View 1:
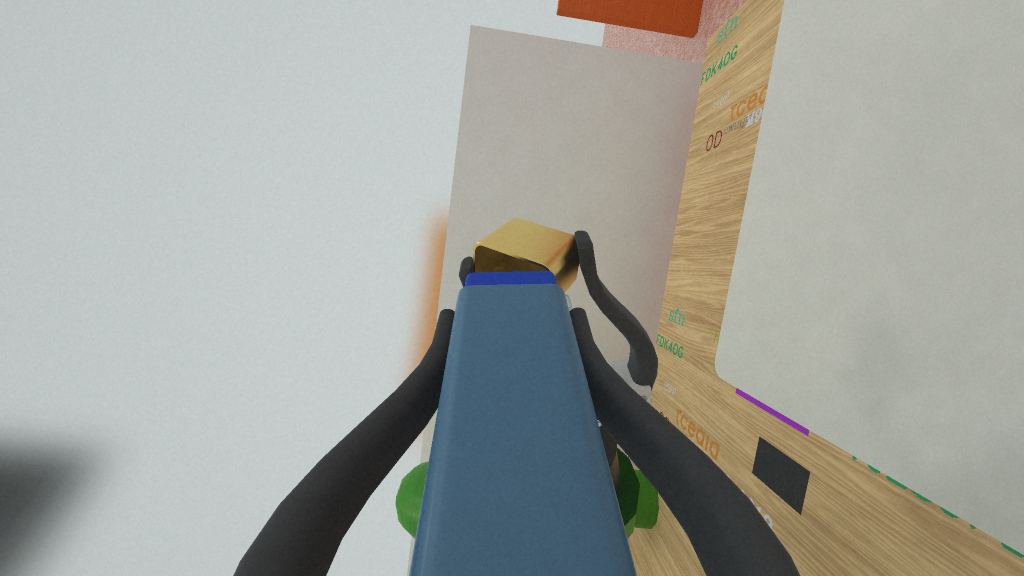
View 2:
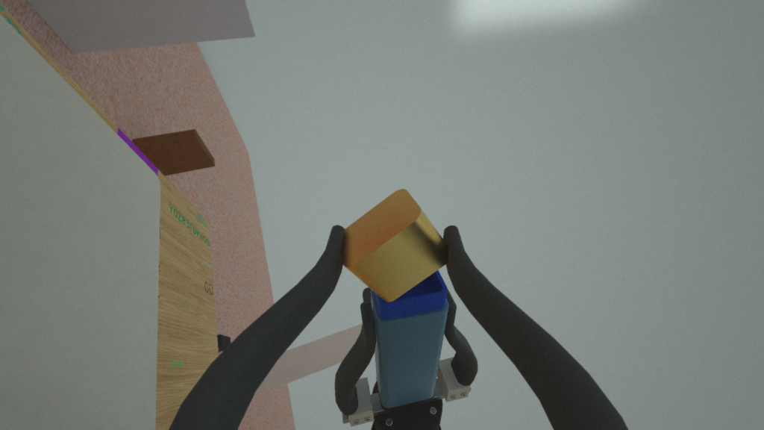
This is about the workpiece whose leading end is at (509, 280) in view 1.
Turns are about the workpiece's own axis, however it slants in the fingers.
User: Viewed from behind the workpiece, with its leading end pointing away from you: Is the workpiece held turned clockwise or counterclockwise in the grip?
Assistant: Counterclockwise
